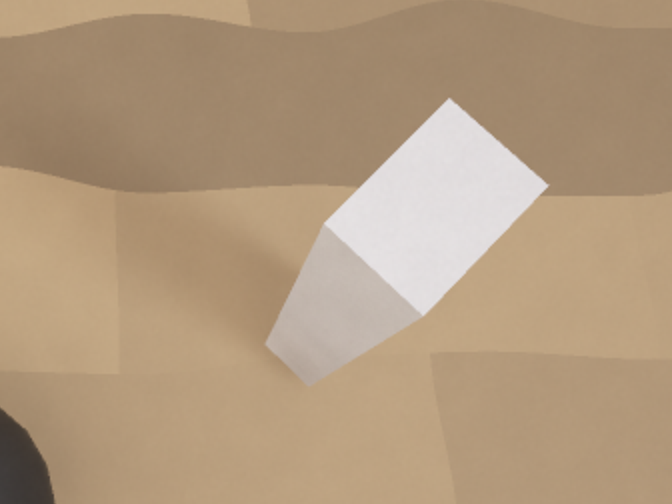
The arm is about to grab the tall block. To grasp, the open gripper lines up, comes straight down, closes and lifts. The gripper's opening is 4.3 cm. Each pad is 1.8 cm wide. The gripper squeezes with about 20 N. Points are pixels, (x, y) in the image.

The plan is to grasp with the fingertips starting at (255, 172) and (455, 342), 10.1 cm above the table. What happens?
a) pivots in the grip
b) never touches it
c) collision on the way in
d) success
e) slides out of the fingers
d
